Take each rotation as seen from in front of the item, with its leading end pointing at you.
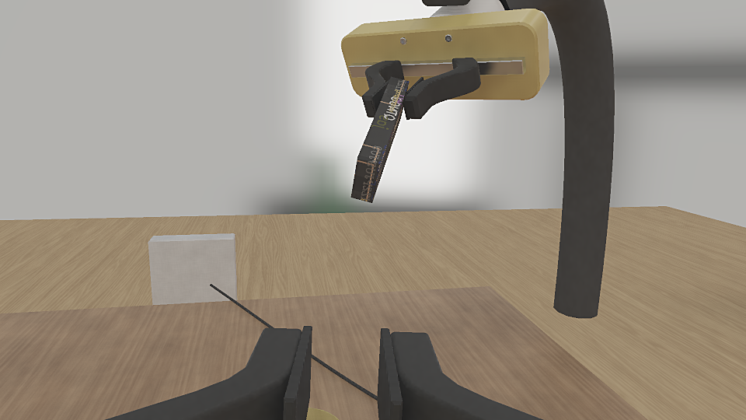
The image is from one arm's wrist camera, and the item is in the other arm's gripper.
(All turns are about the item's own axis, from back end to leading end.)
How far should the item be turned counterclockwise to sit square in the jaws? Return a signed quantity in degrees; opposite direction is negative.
+25
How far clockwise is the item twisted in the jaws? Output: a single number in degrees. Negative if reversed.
+25
